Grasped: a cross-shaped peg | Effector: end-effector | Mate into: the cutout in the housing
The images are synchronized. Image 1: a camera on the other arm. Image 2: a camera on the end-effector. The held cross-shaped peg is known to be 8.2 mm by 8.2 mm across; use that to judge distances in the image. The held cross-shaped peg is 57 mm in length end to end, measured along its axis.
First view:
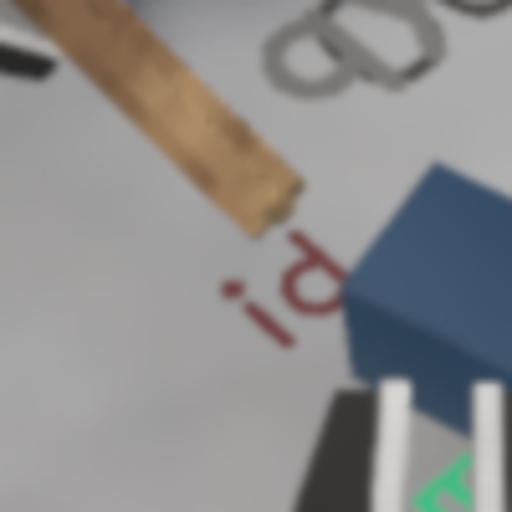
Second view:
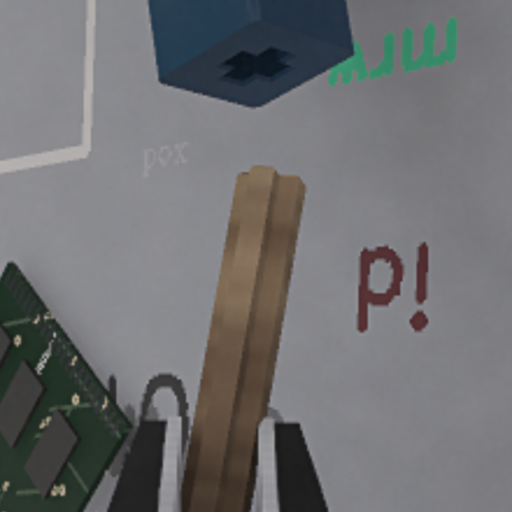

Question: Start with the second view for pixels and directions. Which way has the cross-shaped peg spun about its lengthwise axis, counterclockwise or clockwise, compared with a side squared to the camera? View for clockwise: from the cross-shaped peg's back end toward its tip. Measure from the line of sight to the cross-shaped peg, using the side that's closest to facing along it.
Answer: counterclockwise
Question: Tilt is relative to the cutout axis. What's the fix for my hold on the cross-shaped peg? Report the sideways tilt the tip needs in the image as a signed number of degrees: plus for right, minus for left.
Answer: -18°
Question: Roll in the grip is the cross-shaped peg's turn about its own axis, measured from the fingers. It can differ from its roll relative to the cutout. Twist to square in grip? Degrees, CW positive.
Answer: +19°
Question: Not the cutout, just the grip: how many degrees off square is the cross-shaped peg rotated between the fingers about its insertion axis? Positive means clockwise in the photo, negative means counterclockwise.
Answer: -19°
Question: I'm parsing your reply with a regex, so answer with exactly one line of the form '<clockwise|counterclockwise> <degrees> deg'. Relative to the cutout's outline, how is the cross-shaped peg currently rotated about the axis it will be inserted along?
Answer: clockwise 28 deg
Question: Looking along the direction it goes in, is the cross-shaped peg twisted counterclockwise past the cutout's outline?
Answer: No.
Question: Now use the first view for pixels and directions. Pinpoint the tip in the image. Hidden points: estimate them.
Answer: (280, 212)
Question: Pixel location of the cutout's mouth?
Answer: (394, 271)
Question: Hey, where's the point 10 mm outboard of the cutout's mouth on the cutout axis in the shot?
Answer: (314, 231)
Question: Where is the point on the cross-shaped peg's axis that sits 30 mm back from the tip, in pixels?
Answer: (91, 25)
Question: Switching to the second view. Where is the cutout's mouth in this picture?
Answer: (256, 67)
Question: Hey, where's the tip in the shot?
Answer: (272, 176)
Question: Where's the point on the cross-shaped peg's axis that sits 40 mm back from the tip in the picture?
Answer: (217, 489)
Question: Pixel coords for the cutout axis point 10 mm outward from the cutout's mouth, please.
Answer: (267, 141)
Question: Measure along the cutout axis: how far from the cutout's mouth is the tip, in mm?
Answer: 14.5 mm
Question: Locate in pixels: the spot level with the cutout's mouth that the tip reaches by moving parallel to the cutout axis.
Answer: (256, 68)
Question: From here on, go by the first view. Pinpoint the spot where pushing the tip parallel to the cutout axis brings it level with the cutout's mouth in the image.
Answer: (395, 270)
